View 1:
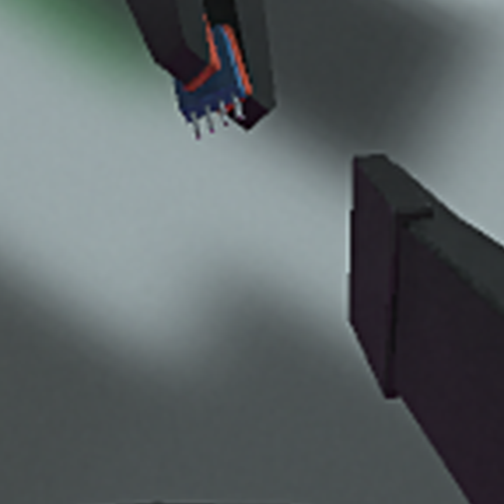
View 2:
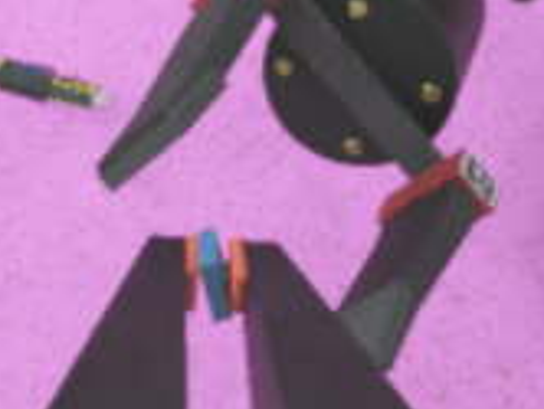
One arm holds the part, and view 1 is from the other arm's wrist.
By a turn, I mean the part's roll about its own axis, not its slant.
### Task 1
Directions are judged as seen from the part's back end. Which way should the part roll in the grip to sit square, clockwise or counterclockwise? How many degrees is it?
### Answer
clockwise, 19°

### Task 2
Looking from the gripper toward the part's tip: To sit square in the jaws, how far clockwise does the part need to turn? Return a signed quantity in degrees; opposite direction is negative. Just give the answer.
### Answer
19

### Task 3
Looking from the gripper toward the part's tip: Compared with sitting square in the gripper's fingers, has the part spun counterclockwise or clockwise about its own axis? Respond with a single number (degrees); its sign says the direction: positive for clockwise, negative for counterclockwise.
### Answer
-19

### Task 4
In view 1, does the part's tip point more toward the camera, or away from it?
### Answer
toward
